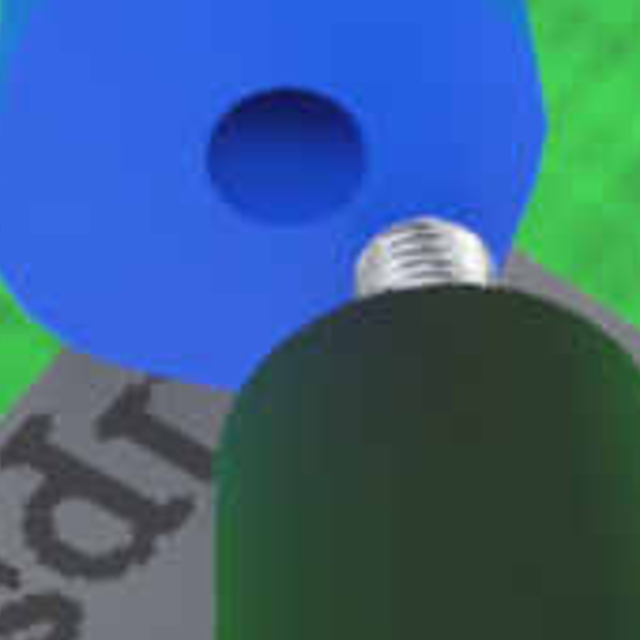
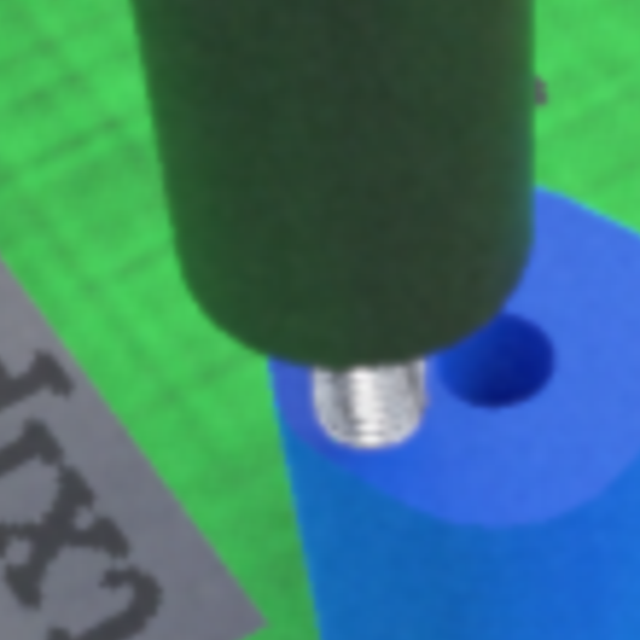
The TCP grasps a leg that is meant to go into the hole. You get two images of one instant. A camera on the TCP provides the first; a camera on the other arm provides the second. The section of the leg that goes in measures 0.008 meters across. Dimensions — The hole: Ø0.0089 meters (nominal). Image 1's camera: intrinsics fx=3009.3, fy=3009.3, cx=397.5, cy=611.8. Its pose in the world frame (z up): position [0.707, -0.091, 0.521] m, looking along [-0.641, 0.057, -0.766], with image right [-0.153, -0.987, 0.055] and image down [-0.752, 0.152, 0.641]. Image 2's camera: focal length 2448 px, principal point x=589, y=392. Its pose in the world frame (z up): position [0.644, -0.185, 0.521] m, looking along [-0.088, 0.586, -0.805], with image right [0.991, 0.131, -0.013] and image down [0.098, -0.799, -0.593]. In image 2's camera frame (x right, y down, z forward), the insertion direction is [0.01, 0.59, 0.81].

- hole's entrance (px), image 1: x=286, y=158
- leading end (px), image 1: x=425, y=275
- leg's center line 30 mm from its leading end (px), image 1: x=456, y=608
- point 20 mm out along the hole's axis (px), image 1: x=297, y=370
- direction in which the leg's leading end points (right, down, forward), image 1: [-0.04, -0.62, 0.78]
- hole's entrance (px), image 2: x=495, y=359
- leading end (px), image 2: x=371, y=405
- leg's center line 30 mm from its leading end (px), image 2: x=345, y=114
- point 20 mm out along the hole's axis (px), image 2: x=482, y=177
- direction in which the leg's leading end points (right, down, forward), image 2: [-0.02, 0.60, 0.80]
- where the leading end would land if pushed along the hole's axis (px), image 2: x=373, y=419
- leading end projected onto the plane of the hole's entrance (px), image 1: x=423, y=258
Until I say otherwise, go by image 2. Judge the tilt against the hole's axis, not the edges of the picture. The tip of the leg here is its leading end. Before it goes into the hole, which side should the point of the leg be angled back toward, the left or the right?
It should be angled back toward the right.
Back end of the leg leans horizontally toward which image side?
Right
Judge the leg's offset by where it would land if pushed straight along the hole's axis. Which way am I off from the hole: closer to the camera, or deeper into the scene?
Closer to the camera.
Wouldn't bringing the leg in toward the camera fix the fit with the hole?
No
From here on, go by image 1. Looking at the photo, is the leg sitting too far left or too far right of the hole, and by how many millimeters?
Too far right, 7.1 mm
